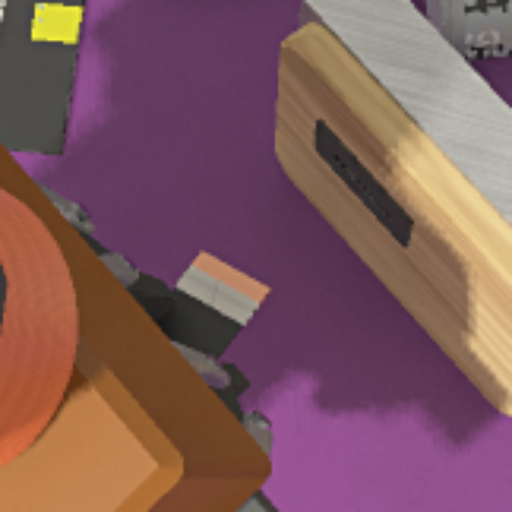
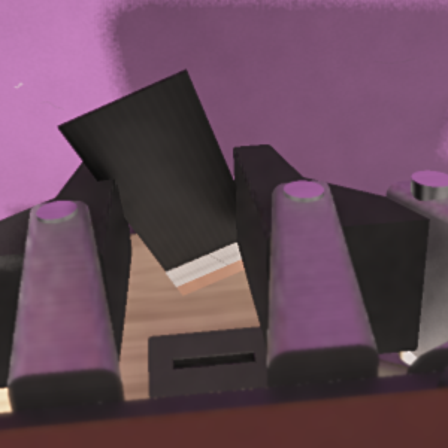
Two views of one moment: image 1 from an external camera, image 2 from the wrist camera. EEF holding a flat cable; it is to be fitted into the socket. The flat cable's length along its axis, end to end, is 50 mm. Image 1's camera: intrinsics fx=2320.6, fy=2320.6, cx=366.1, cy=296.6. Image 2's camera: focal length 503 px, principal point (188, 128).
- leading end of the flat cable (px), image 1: (236, 270)
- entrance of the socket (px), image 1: (360, 185)
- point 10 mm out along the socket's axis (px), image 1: (324, 211)
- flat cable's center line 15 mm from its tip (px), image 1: (195, 324)
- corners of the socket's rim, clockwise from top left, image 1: (332, 151), (389, 214), (389, 218), (332, 155)
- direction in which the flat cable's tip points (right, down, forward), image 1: [0.56, -0.76, 0.34]
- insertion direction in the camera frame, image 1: [0.76, -0.57, 0.29]
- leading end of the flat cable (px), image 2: (224, 275)
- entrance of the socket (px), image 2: (214, 360)
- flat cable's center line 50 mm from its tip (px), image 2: (122, 99)
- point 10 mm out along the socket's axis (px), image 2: (214, 344)
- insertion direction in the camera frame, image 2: [0.04, 0.69, 0.72]
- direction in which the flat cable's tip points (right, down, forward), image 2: [0.31, 0.65, 0.69]
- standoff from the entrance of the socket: 3.21 cm
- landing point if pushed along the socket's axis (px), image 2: (222, 338)
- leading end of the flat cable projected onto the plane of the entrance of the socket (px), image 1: (351, 186)

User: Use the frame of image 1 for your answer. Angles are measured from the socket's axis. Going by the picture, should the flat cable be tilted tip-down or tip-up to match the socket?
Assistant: tip-down

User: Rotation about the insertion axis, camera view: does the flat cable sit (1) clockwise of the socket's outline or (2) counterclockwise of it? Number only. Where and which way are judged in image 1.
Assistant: 2

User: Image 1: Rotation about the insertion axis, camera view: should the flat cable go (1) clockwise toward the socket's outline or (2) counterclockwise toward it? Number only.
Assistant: 1

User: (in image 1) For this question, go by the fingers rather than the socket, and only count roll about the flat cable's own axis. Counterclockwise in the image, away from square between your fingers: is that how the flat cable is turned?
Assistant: Yes

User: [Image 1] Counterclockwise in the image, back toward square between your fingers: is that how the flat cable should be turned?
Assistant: No

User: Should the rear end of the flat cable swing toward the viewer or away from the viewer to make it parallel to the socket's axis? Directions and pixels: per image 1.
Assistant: away

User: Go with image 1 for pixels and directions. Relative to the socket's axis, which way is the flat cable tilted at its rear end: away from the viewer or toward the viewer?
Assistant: toward

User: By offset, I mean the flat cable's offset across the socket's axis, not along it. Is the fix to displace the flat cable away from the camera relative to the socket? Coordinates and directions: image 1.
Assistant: No
